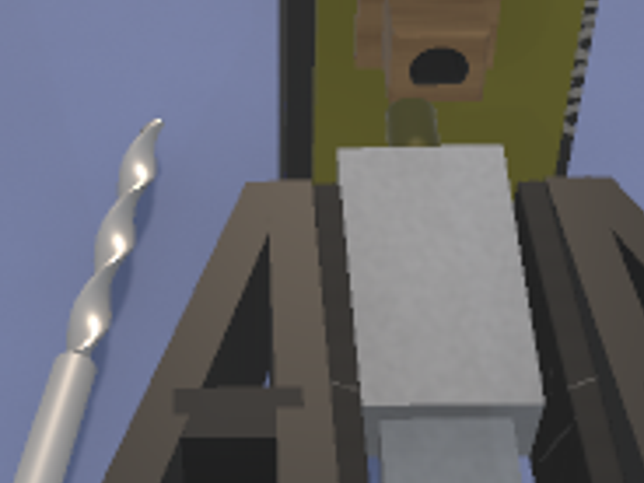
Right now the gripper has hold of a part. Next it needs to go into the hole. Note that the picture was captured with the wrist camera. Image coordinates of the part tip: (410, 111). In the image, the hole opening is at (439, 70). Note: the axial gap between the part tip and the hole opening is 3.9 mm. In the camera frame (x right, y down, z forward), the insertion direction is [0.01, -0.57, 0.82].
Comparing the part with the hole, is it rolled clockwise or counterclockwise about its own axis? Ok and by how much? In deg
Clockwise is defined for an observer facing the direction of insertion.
2° counterclockwise
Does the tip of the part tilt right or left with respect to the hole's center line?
Right
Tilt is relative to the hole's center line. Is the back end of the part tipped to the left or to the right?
left
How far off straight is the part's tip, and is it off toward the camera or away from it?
11°, toward the camera
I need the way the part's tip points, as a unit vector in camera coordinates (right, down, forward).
[0.01, -0.72, 0.69]
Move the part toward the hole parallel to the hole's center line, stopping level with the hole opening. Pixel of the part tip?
(404, 75)
